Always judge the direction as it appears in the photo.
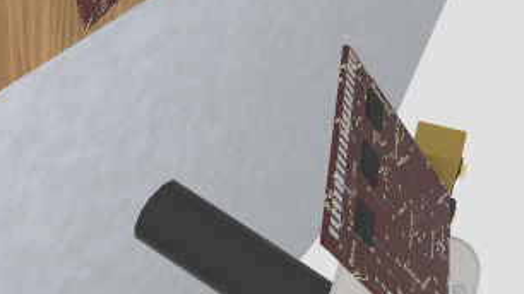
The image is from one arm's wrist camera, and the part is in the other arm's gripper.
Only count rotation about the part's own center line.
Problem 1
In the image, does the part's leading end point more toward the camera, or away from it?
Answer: toward
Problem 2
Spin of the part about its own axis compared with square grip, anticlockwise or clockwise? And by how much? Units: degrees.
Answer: anticlockwise, 13°
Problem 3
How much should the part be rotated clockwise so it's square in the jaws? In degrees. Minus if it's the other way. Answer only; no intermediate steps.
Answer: 13
